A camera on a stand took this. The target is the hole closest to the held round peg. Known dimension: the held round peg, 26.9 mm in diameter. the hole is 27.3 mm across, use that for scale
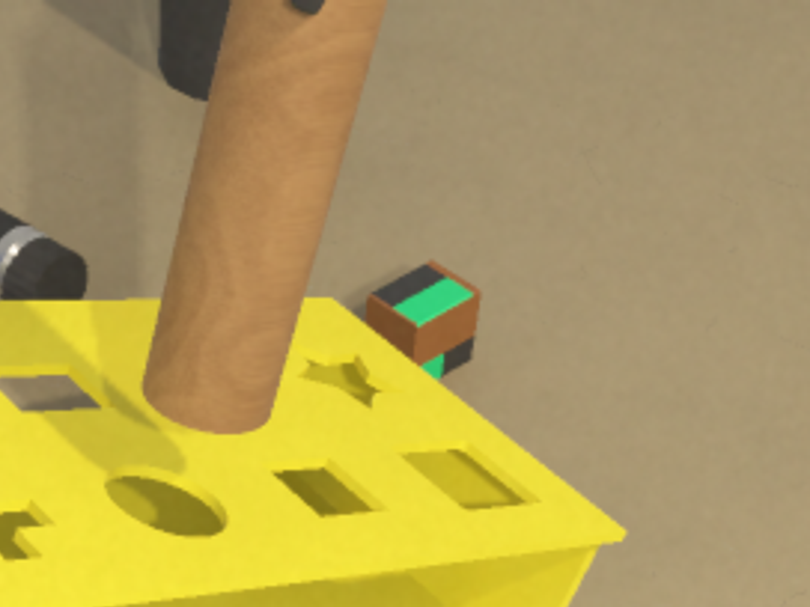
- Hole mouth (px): (166, 500)
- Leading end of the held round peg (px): (206, 397)
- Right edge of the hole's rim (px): (227, 524)
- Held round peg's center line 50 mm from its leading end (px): (265, 170)
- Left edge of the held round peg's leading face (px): (142, 379)
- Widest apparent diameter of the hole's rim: 130 px
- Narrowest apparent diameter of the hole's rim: 59 px
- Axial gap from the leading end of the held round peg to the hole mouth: 24 mm
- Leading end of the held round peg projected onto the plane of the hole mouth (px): (167, 498)
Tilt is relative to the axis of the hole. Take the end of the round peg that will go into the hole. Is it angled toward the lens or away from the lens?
Away from the lens
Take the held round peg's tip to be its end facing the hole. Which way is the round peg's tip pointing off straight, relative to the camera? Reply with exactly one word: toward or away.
away
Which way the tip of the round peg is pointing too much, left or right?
It points too much to the right.
